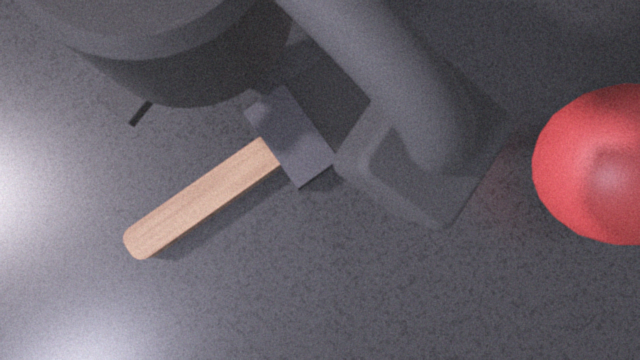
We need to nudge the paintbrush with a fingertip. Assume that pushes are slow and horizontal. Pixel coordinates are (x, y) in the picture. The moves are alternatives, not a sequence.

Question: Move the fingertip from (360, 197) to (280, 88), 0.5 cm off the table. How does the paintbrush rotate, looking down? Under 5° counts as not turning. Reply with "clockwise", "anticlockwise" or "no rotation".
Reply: anticlockwise

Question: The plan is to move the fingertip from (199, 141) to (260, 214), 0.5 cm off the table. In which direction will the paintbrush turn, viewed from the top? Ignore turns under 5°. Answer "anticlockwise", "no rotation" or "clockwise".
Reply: anticlockwise

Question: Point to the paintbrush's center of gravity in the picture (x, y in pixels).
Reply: (282, 144)
